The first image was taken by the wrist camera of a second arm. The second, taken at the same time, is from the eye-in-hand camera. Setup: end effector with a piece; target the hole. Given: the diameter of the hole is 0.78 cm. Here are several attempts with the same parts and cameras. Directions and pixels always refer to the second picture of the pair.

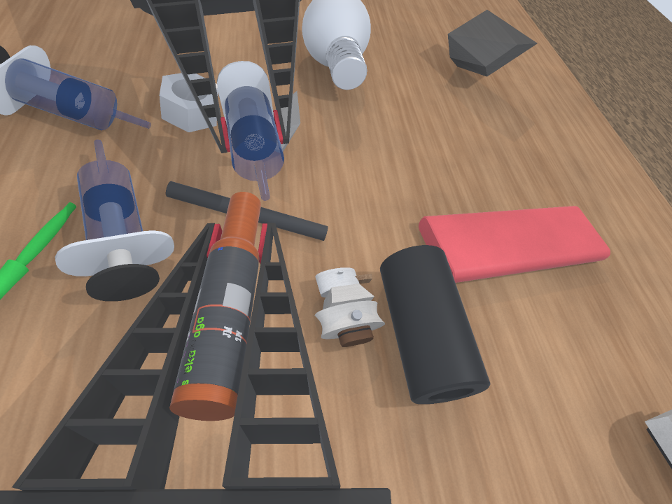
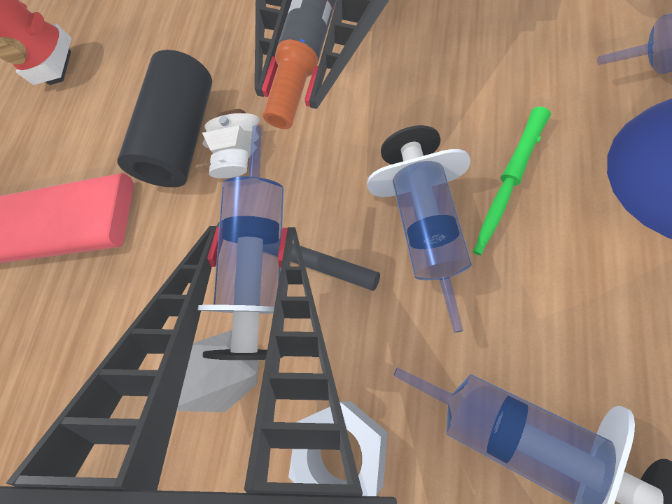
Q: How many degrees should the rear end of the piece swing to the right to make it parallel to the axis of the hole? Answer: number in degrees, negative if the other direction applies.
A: -13
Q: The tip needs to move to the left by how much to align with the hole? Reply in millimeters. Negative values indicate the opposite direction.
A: -6.5
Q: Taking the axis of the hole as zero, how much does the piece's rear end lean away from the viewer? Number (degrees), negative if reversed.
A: -4
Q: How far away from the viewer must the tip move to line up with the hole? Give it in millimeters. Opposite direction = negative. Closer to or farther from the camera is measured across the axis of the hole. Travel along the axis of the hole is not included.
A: -3.1
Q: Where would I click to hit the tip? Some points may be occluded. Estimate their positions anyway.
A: (257, 127)
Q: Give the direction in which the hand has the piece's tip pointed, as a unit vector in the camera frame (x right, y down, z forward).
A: [0.02, -0.98, 0.19]
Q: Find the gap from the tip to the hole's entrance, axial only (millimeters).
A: 3.8

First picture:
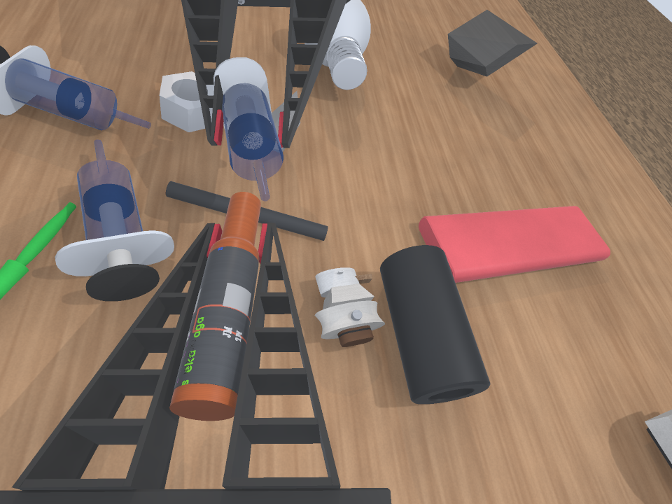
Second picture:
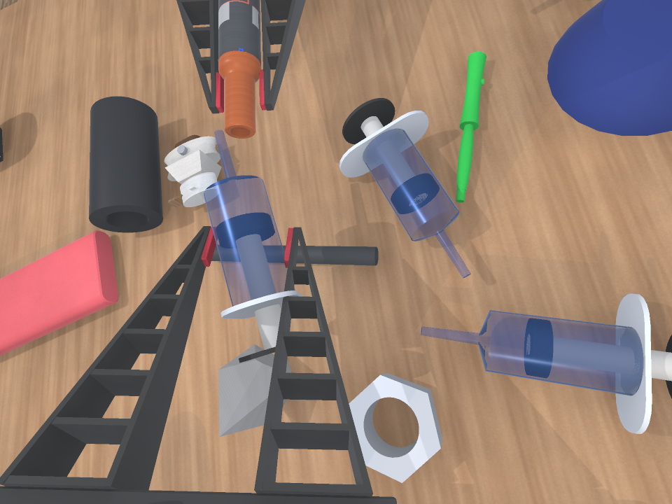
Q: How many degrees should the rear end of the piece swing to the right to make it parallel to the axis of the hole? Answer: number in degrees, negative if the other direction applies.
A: -14
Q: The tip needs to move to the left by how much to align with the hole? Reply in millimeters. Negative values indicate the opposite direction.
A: -8.0
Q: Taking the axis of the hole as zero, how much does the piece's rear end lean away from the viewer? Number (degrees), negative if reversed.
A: -4
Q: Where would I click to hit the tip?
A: (218, 132)
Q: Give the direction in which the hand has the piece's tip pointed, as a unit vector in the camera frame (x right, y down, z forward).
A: [-0.30, -0.94, 0.19]
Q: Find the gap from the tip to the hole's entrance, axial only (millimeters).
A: 0.6
